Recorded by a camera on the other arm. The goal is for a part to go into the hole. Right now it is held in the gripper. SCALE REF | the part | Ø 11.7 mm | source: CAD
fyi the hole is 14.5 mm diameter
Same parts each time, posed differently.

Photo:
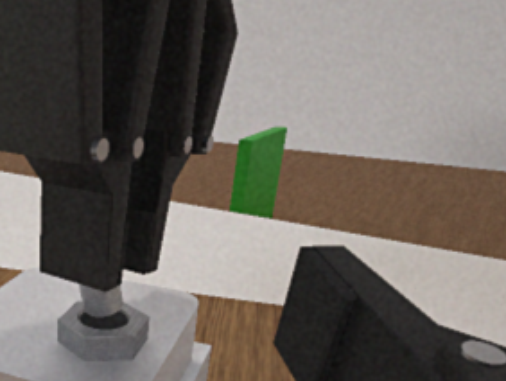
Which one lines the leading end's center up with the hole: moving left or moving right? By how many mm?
0.3 mm right
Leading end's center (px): (103, 304)
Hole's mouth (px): (103, 317)

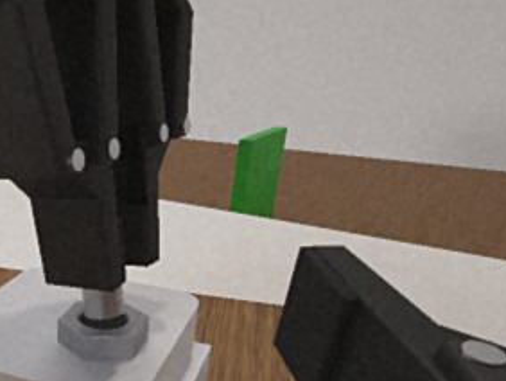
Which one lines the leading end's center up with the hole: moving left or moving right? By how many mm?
0.1 mm left
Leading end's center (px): (104, 311)
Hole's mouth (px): (103, 317)

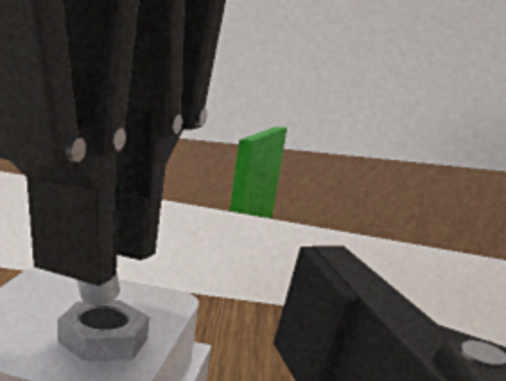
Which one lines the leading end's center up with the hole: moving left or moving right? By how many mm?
1.4 mm right
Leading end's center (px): (99, 291)
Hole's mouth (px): (103, 317)

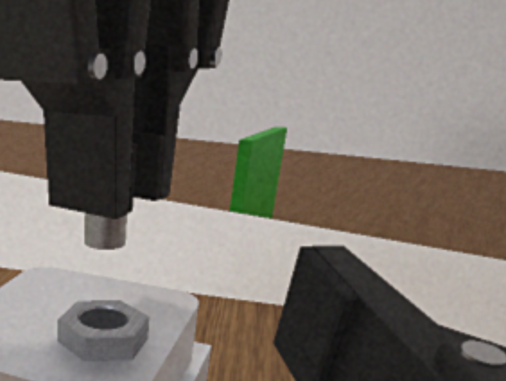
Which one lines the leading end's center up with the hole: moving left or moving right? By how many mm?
0.4 mm right
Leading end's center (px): (104, 242)
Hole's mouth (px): (103, 317)
